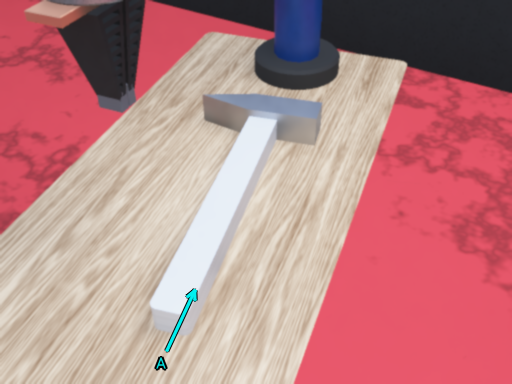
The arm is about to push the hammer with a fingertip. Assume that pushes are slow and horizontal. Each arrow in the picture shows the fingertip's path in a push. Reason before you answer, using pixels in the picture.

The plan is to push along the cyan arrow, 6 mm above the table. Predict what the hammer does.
Center of mass: (266, 126)
Path: (167, 350) to (194, 290)
Looking along the push, its line passes 1 mm right of the center of mass.
That leaves almost no lever to turn it.
Answer: It slides along with almost no turn.
